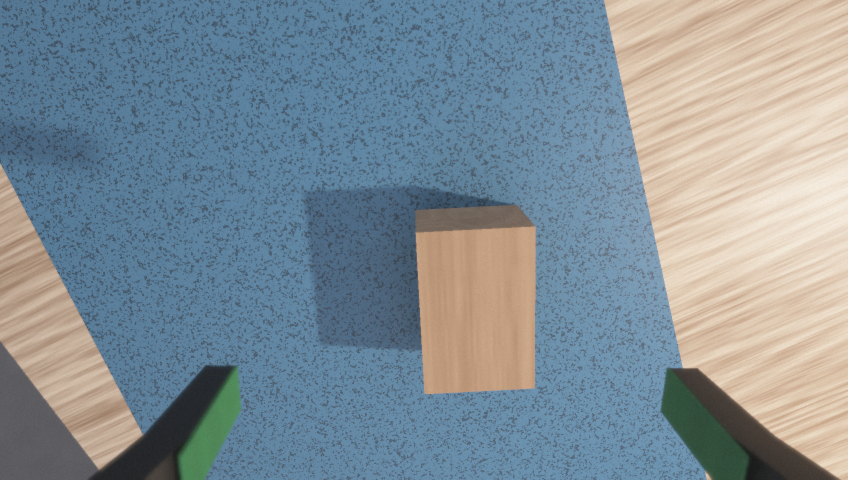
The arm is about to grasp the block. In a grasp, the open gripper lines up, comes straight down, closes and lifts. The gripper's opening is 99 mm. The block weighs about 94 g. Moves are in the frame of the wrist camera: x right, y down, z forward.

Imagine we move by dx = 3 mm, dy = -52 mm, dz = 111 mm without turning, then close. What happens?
The fingers miss it, and close on air.

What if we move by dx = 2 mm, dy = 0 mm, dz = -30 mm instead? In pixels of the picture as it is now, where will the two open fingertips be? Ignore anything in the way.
(194, 431) and (741, 432)
